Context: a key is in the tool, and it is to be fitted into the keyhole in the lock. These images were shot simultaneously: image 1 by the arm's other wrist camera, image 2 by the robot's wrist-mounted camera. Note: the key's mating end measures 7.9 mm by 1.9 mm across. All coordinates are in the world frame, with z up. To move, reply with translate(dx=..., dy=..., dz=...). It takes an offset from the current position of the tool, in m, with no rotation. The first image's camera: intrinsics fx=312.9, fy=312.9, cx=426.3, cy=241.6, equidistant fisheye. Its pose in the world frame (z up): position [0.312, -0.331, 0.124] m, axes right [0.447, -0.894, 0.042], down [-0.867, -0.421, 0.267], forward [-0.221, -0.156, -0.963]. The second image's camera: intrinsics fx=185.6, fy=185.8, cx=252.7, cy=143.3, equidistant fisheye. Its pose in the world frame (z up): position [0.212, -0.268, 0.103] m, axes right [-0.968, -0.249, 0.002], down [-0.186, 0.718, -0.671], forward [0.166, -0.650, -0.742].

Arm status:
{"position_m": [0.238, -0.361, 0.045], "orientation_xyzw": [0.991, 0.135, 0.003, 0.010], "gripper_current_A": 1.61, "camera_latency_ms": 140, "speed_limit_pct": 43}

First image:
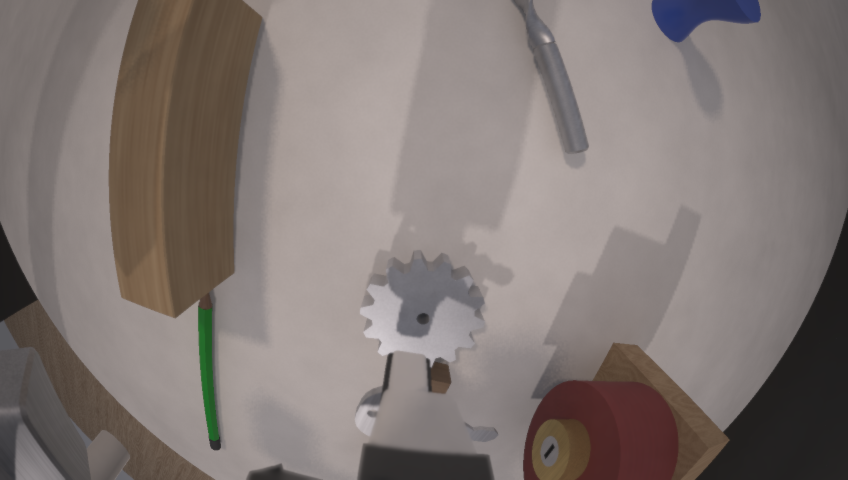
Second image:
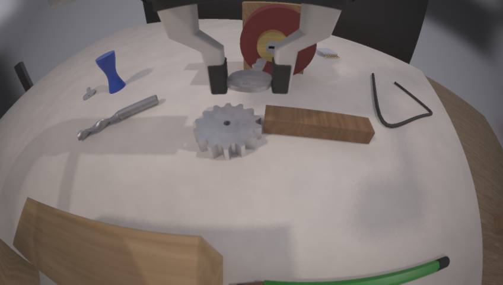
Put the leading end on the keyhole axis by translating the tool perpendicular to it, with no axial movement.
translate(dx=-0.010, dy=-0.002, dz=0.001)
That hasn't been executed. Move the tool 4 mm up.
translate(dx=0.000, dy=0.000, dz=0.004)
